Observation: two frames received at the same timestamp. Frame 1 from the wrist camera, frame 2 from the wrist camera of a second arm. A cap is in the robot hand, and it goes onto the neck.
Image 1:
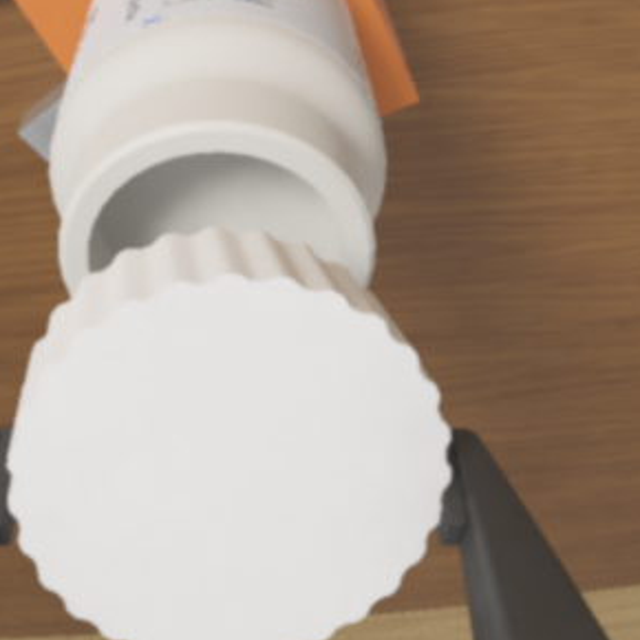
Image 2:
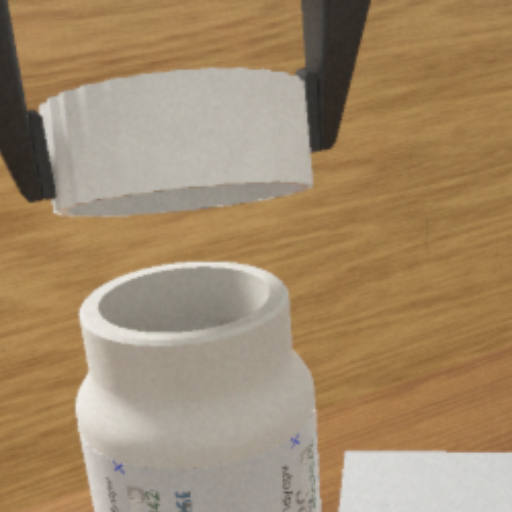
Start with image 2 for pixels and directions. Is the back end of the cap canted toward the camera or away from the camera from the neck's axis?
away

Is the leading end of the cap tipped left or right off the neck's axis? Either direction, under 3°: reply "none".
none

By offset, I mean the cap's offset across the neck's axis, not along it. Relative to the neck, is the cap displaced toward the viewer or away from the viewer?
Toward the viewer

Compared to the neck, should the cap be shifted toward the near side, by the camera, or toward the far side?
Toward the far side, 6.8 mm.

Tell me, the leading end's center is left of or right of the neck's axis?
right

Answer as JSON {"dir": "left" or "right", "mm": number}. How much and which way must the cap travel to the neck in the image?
{"dir": "left", "mm": 2.2}

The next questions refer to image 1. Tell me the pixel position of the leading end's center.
[218, 417]

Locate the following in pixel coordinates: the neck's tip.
[216, 263]

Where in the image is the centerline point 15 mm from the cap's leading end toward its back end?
[231, 478]

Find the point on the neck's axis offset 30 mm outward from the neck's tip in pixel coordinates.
[215, 430]

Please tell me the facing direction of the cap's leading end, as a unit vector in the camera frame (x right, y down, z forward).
[-0.10, -0.45, 0.89]

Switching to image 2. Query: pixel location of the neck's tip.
[183, 297]

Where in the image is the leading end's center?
[184, 200]

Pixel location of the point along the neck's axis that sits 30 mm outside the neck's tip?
[165, 143]

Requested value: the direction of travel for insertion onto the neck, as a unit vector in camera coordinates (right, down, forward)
[0.07, 0.84, 0.54]

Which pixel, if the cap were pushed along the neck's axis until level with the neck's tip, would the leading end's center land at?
[196, 309]

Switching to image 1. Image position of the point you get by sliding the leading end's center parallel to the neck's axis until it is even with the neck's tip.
[219, 304]
